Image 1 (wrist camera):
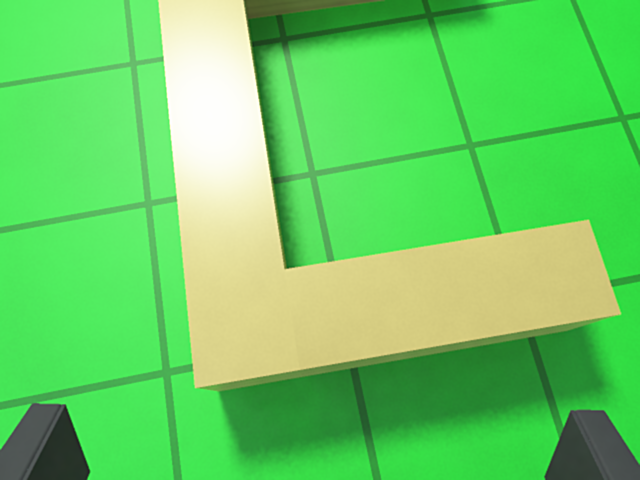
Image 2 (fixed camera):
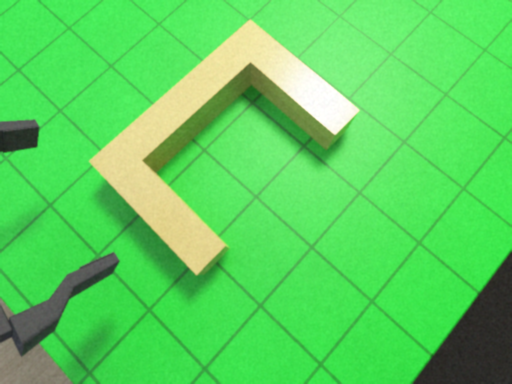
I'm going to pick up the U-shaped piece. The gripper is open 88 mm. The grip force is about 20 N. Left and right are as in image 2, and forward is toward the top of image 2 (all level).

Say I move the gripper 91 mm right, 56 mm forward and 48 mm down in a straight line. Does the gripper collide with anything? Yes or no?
Yes
